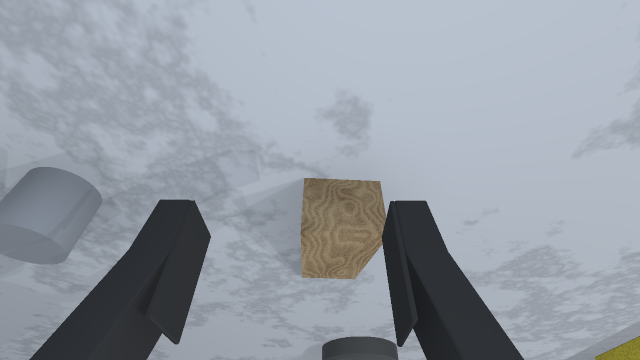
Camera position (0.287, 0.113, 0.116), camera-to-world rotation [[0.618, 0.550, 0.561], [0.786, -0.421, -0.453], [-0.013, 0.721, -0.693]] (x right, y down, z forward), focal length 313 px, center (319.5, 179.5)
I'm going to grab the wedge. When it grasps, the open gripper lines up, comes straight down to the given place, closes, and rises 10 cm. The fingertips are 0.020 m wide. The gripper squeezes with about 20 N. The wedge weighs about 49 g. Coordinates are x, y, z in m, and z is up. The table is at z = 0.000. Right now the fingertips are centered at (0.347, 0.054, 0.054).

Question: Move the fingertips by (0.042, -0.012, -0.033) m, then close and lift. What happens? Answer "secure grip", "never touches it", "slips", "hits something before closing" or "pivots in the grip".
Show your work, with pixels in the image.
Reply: Open fingertips: (277, 214) and (398, 214)
Their height above the table: 0.020 m
Way in: clear.
The fingers overlap it by 0.014 m from their tips.
Width at the pads: 0.040 m
Once gripped, the pads press on it head-on.
Weight: about 49 g
Center of mass: (336, 238), 0.034 m horizontally from the middle of where it's gripped
The pads can hold that.
Answer: secure grip

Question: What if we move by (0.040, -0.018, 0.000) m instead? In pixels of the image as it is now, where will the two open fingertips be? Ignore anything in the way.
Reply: (256, 279) and (396, 280)

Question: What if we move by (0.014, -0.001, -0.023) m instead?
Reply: (246, 191) and (393, 191)

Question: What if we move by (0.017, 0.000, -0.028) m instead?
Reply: (254, 185) and (396, 185)
